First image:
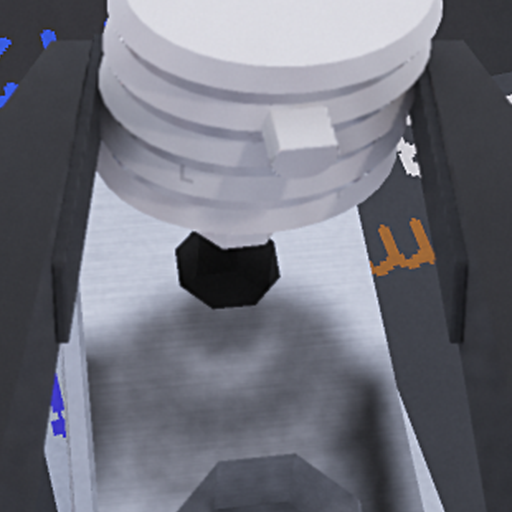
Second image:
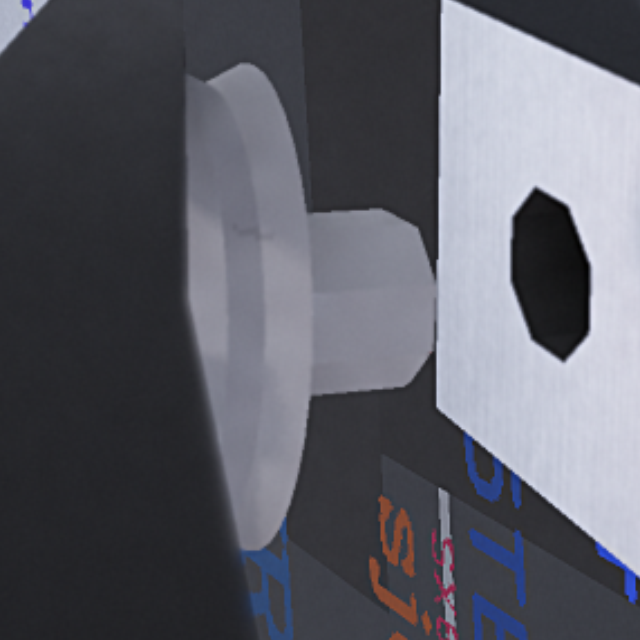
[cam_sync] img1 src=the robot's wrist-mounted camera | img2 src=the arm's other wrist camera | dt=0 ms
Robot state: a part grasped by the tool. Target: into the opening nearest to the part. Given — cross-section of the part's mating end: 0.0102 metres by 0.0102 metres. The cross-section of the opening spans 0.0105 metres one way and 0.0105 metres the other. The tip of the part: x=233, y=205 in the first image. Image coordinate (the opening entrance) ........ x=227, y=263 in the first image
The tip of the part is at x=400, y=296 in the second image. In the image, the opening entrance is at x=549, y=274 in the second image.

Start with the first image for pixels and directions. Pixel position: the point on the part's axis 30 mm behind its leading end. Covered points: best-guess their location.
x=276, y=3
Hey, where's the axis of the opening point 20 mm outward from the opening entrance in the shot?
x=238, y=147
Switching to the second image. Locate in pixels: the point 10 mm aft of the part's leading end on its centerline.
x=249, y=308
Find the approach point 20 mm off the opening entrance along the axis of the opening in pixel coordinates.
x=255, y=319
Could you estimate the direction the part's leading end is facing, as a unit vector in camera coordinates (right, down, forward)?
[0.92, -0.03, 0.39]
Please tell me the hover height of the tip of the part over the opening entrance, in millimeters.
10 mm
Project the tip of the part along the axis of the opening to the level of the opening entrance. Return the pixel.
x=549, y=273
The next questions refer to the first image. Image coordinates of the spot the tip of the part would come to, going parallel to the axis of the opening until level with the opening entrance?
x=227, y=263
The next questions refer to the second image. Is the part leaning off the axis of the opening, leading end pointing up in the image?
no
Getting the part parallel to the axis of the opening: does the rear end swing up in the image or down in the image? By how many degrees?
down, 4 deg
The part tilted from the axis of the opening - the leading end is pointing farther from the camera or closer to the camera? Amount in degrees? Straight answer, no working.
farther, 1 deg
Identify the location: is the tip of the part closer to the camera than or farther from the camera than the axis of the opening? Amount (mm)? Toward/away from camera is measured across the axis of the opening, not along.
0 mm
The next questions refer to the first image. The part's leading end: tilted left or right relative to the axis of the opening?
left
